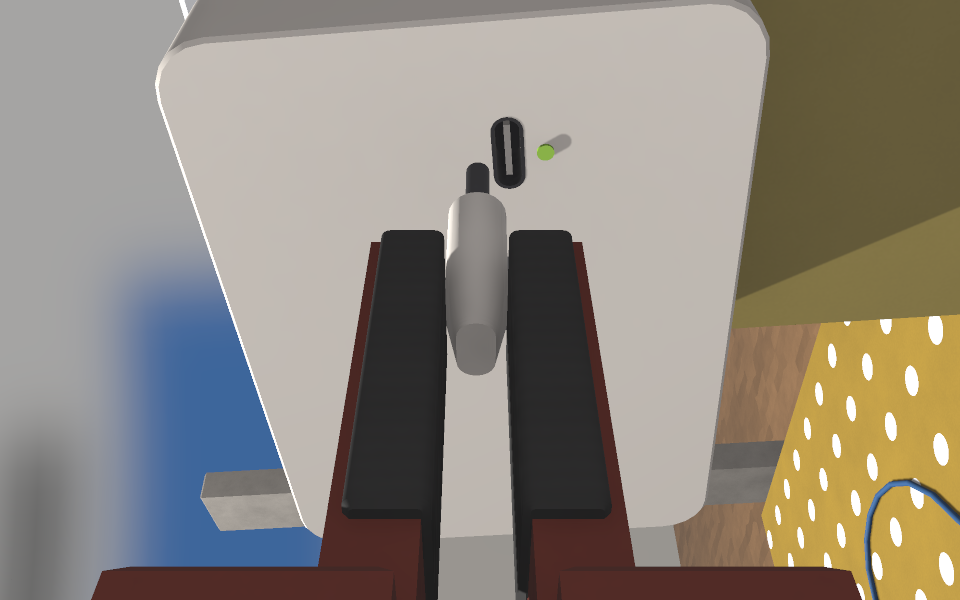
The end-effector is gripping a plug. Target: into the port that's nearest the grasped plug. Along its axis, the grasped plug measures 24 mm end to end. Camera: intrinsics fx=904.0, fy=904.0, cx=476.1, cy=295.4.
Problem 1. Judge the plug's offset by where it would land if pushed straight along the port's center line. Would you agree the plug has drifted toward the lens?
No

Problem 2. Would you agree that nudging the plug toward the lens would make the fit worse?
No

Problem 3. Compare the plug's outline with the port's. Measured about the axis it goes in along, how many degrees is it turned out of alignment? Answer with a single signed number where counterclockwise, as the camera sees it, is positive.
-5 degrees

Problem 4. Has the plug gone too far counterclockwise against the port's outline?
No

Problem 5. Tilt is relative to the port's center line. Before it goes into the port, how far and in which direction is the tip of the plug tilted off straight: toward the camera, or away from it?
2° toward the camera

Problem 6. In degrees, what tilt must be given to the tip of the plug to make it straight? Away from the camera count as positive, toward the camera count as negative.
+2°

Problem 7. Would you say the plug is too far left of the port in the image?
Yes

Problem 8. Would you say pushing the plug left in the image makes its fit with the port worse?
Yes
